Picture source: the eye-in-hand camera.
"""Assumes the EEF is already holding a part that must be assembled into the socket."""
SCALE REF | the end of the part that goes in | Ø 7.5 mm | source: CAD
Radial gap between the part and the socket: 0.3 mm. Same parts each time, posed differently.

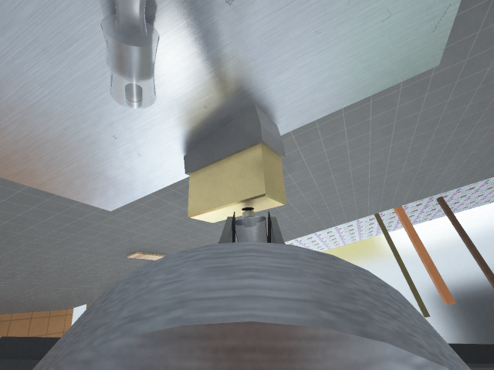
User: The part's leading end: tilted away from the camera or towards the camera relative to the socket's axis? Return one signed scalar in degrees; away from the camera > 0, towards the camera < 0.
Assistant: 0
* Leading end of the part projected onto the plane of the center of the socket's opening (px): [248, 208]

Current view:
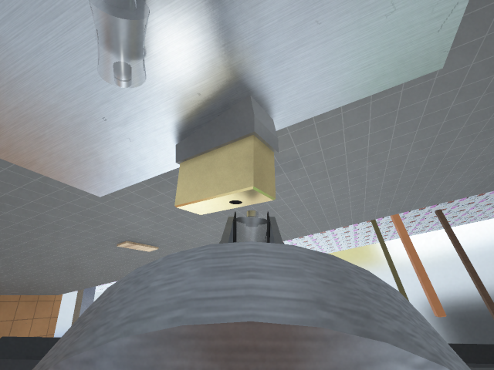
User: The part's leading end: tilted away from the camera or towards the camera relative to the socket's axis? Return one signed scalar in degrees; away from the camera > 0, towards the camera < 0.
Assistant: 0
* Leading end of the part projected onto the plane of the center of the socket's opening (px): [252, 204]

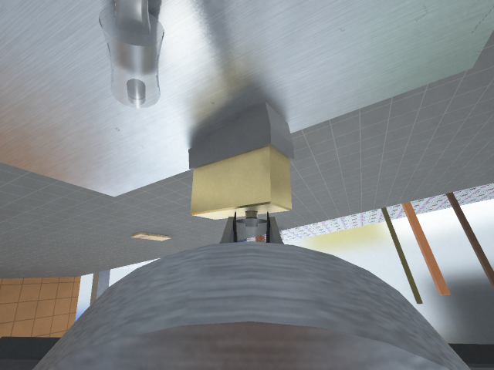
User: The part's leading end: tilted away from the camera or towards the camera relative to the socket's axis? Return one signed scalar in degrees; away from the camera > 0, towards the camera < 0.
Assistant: 0
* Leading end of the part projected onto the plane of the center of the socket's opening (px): [251, 211]

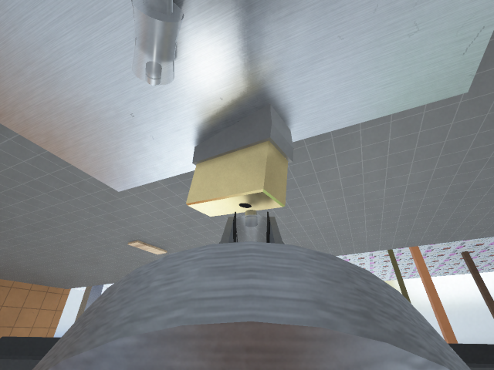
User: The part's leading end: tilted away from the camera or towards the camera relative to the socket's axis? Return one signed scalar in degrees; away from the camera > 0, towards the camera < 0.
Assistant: 1
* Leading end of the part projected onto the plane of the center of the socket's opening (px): [251, 207]

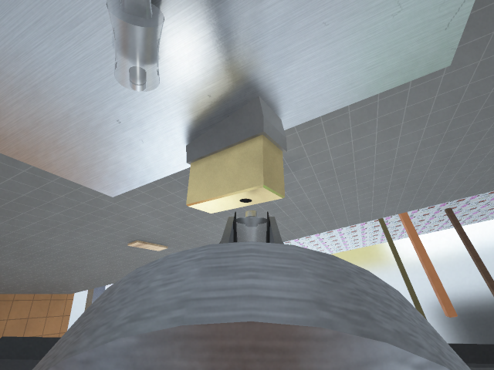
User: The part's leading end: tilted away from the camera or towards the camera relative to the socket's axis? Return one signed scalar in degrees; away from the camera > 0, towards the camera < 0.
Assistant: 0
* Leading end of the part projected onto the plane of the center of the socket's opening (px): [251, 200]

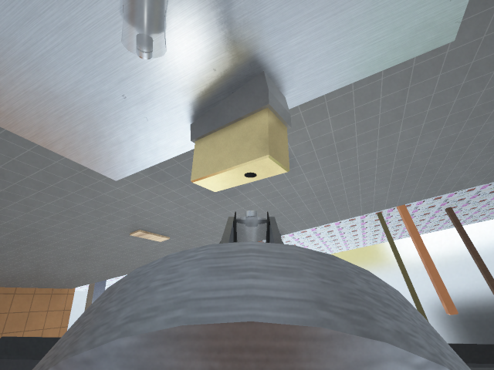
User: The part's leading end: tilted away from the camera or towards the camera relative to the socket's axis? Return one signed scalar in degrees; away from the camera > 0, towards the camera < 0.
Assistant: 0
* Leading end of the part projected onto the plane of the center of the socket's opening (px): [251, 179]

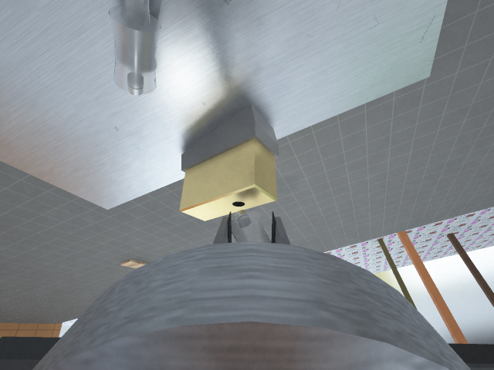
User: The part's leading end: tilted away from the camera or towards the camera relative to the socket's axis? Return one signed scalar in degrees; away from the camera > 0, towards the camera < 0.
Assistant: 4
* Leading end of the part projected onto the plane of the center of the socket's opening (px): [240, 204]

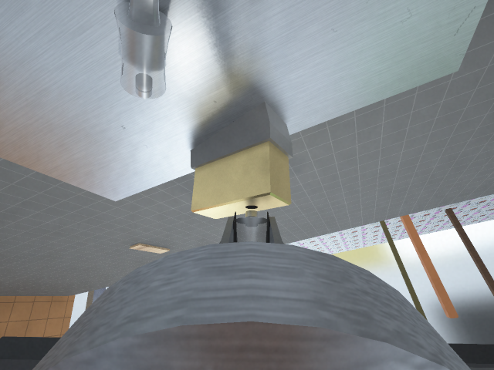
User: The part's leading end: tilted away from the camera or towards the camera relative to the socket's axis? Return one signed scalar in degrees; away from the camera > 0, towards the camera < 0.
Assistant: 0
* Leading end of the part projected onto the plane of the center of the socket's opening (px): [251, 207]
